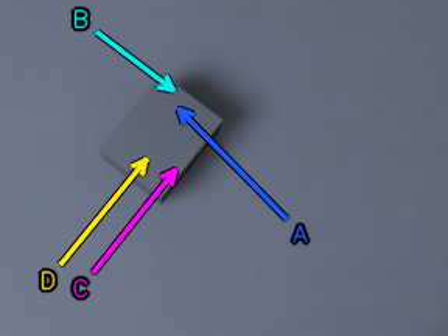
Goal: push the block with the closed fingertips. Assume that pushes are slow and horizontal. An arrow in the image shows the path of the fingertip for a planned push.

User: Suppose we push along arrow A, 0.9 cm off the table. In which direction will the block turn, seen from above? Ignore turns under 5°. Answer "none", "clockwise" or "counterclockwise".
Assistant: counterclockwise
